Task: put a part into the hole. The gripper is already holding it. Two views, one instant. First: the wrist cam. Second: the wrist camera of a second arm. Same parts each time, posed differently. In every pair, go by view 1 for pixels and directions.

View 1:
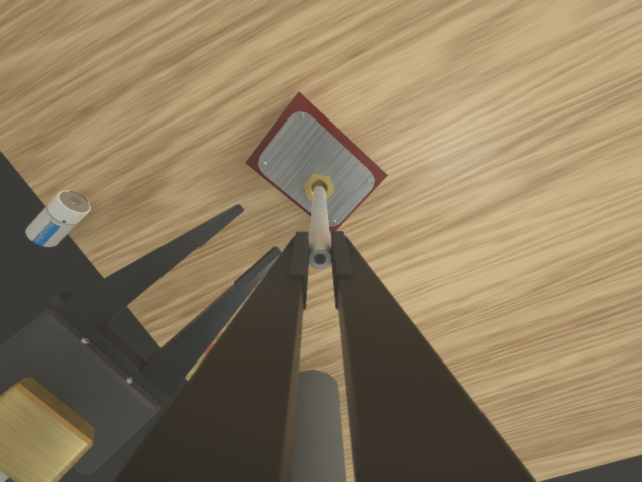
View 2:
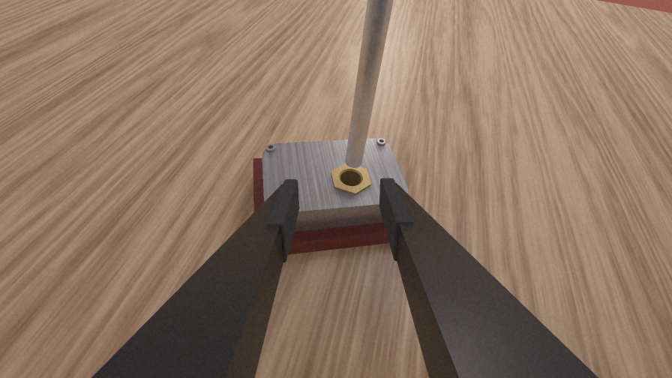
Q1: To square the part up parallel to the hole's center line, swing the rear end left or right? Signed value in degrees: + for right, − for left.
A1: 0
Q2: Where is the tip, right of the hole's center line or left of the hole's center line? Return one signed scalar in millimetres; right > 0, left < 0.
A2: 0.0
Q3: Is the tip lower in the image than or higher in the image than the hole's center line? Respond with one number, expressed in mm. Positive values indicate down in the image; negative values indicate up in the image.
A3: 0.0
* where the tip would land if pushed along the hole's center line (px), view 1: (319, 188)

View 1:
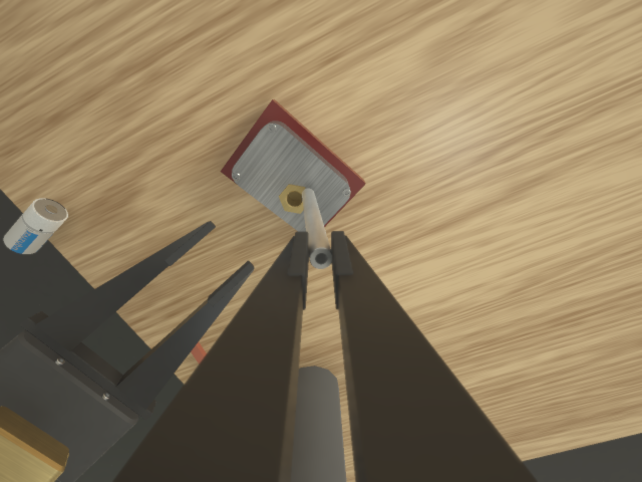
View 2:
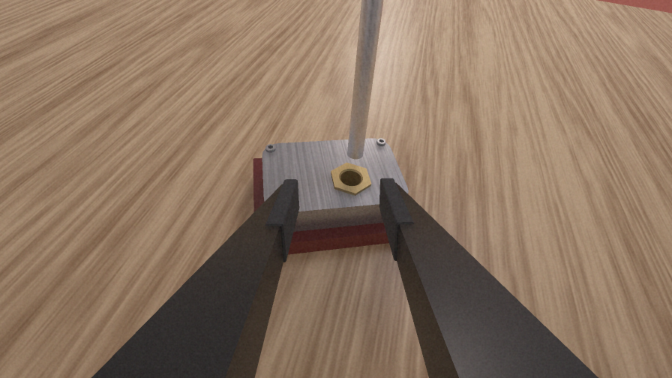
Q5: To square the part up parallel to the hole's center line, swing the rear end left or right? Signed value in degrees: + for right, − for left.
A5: -3
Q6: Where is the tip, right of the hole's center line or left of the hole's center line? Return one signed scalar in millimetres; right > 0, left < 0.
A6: 9.8
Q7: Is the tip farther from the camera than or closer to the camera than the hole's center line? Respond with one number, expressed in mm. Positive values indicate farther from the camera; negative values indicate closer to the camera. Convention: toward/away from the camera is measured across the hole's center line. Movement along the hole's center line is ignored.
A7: -8.1
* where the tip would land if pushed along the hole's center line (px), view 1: (308, 191)

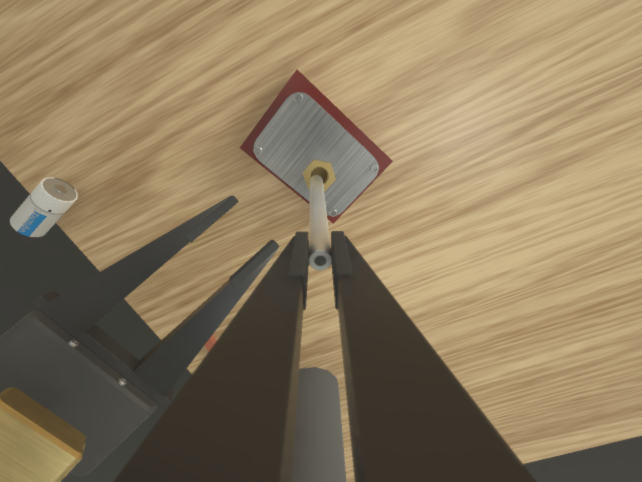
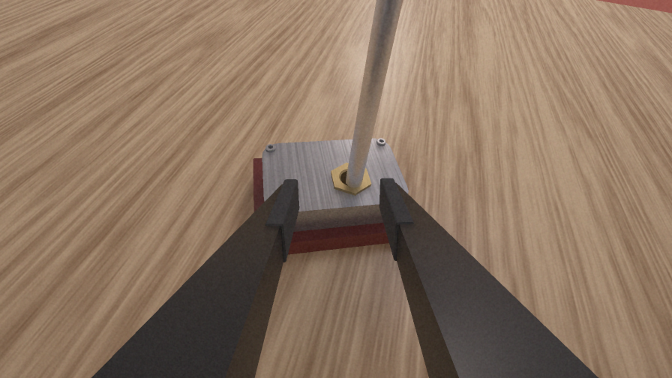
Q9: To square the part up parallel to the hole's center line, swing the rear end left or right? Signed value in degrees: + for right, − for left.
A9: -1
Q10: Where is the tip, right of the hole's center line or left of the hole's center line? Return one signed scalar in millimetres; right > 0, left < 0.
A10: -2.2
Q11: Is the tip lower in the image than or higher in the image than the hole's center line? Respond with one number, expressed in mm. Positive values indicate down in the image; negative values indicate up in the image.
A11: 3.6
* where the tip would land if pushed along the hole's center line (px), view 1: (316, 181)

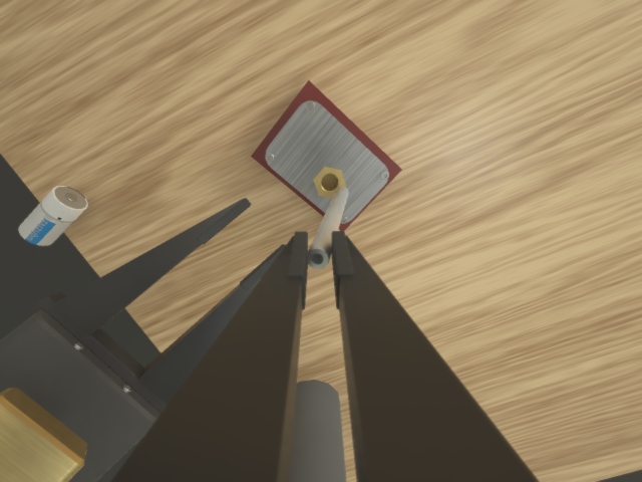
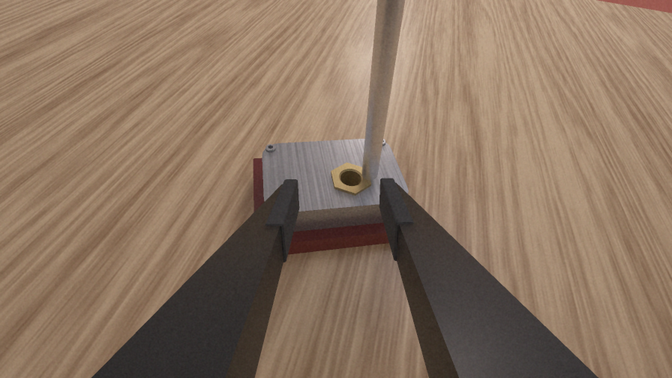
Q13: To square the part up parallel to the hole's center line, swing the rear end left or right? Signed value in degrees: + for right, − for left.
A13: 9
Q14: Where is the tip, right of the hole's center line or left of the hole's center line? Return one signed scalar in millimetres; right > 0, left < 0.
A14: 9.3
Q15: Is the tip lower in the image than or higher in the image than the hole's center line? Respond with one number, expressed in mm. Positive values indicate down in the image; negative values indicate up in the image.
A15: 7.0
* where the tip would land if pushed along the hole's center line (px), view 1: (342, 192)
